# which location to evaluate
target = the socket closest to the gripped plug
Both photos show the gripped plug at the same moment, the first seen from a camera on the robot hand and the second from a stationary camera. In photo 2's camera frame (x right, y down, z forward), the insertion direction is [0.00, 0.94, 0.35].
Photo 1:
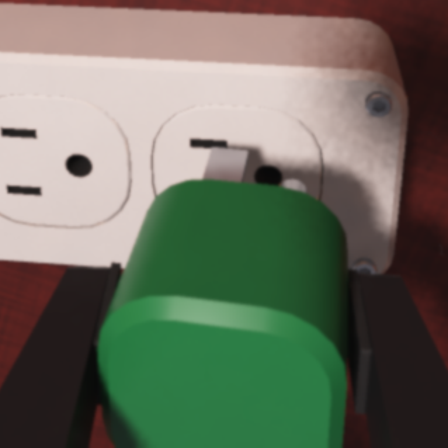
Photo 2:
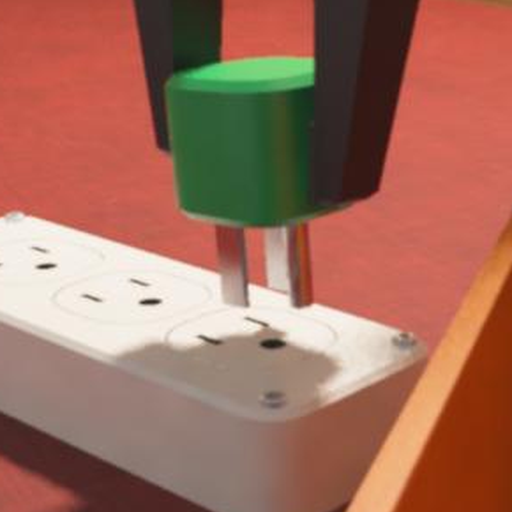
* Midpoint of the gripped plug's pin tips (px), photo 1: [259, 185]
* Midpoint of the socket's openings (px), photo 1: [236, 175]
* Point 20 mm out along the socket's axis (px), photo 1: [227, 251]
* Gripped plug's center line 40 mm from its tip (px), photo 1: [222, 383]
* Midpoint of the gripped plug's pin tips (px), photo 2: [279, 302]
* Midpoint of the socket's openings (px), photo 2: [251, 336]
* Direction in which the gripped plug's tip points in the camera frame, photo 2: [0.05, 0.95, 0.30]
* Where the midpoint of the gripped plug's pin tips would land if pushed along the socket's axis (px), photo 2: [279, 337]
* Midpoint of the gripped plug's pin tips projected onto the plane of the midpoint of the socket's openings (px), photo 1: [260, 161]
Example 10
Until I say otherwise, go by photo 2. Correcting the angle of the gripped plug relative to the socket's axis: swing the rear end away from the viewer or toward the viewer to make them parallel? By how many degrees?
Toward, 2.9 degrees
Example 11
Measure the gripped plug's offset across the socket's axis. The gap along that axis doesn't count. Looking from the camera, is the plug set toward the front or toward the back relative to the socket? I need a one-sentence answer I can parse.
It is set toward the front.
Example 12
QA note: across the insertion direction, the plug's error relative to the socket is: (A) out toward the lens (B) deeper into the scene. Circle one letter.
A
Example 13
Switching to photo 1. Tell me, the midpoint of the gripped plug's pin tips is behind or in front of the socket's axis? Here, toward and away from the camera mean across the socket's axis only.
In front
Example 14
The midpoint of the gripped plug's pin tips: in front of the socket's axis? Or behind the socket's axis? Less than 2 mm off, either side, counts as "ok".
In front
